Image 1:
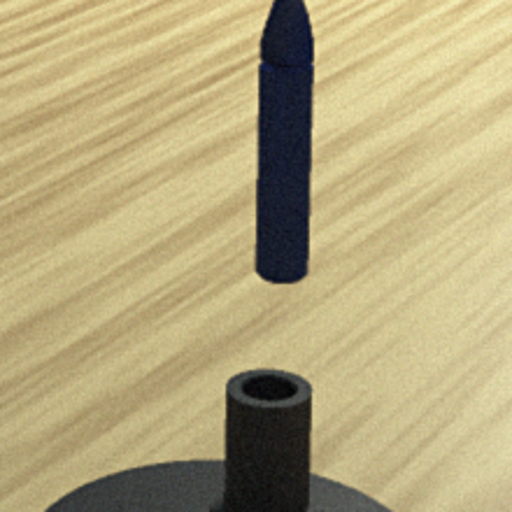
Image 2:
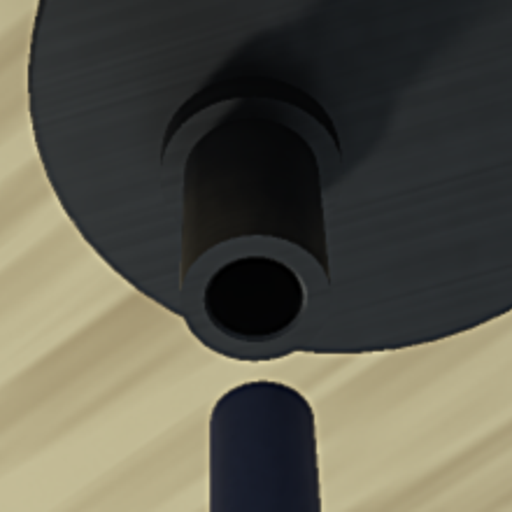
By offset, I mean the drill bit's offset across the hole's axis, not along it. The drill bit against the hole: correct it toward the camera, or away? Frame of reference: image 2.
away
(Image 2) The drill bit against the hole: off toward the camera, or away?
toward the camera
